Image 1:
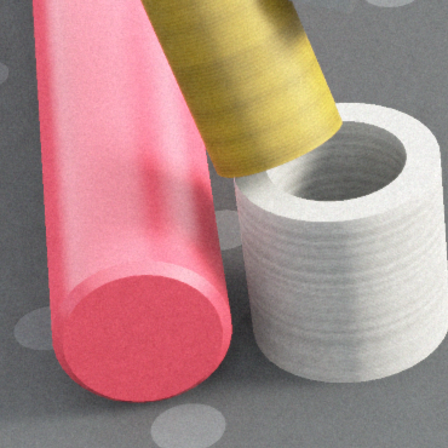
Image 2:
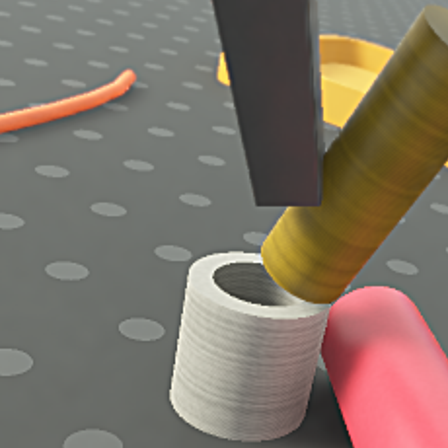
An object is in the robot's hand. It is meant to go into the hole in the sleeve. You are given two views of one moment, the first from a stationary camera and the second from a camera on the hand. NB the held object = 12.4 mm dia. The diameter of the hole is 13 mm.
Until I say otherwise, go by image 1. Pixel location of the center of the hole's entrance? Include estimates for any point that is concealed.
(336, 160)
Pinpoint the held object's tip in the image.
(279, 145)
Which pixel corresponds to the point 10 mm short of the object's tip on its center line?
(236, 46)
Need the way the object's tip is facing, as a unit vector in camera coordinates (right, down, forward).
[0.37, 0.86, 0.35]
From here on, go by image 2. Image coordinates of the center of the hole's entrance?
(261, 283)
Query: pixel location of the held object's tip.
(302, 268)
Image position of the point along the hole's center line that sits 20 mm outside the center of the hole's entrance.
(290, 138)
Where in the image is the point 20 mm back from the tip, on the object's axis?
(383, 159)
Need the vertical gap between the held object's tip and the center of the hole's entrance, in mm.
2.7
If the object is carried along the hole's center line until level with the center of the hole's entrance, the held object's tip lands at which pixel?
(298, 286)
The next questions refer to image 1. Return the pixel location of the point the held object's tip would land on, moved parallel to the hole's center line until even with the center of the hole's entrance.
(282, 169)
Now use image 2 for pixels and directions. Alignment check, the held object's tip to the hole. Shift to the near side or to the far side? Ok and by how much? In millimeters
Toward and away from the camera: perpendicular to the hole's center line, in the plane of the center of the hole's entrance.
1.5 mm to the near side
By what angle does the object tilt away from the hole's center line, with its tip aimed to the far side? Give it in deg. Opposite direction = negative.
14
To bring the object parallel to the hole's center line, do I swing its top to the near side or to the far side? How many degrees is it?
14° to the far side
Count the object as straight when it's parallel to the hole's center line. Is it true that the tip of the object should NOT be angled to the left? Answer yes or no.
yes
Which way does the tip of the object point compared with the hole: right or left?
Left
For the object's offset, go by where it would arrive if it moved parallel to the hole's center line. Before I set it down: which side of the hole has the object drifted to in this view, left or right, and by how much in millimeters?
Right, 4.9 millimeters
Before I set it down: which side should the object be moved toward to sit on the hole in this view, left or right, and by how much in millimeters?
Left, 4.9 millimeters
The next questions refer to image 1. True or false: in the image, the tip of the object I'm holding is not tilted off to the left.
True
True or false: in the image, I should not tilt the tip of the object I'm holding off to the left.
False
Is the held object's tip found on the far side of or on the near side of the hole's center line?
Near side
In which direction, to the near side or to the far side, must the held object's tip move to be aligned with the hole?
Far side
